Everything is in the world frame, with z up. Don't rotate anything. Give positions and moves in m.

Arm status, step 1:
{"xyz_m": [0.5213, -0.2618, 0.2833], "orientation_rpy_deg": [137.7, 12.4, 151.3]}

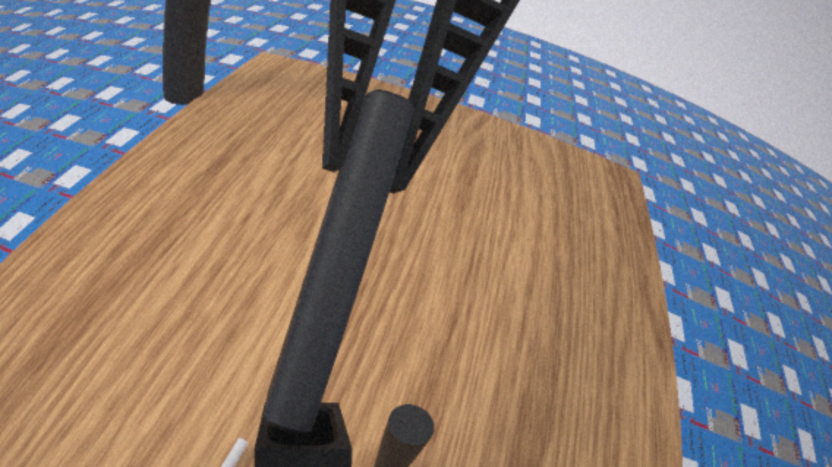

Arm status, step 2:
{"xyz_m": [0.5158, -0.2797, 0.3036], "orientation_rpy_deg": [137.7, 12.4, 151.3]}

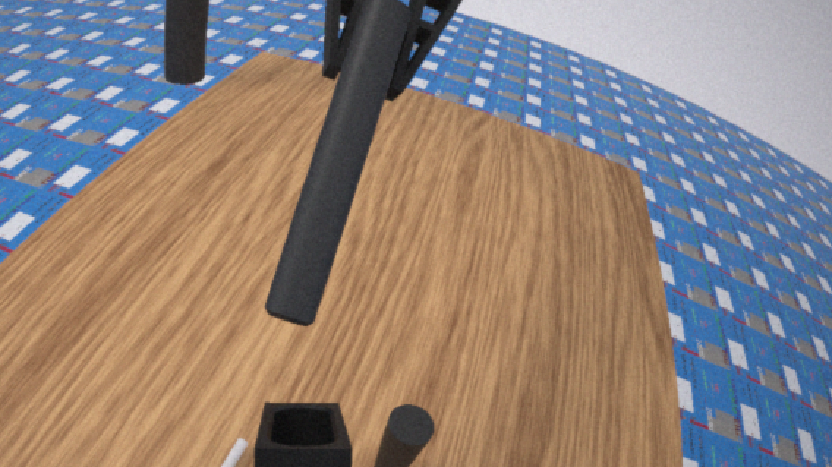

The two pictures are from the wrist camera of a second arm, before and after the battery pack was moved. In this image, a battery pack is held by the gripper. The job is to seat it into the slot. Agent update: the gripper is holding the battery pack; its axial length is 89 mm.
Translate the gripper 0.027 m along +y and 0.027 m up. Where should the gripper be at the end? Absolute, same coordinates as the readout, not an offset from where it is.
[0.5158, -0.2527, 0.3306]
